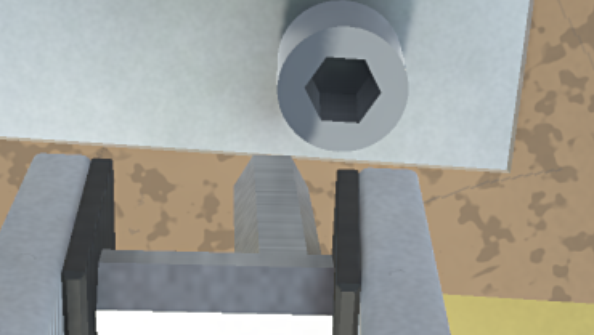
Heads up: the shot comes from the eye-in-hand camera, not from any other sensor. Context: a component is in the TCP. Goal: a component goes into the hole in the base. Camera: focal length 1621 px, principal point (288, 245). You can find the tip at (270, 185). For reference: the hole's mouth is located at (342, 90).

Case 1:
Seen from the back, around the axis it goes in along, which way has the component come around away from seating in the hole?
Counterclockwise
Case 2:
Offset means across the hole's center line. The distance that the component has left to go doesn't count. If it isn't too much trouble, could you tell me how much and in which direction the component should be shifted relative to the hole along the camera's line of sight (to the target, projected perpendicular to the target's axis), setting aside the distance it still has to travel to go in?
10.2 mm toward the camera
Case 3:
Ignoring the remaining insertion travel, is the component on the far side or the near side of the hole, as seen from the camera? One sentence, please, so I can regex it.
It is on the far side.
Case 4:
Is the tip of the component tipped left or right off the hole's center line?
left
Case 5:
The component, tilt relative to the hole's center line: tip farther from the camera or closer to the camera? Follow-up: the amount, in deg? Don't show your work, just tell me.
farther, 9°
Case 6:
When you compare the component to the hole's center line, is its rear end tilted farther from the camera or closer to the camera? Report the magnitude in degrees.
closer, 9°
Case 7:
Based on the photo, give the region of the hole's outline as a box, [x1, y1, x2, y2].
[306, 57, 379, 122]
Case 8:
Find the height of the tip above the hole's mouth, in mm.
3.0 mm
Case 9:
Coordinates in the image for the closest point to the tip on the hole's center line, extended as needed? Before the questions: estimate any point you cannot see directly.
(343, 98)
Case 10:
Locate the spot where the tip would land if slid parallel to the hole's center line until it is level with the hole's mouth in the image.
(271, 176)
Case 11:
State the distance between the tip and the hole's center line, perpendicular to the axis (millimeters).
13.4 mm
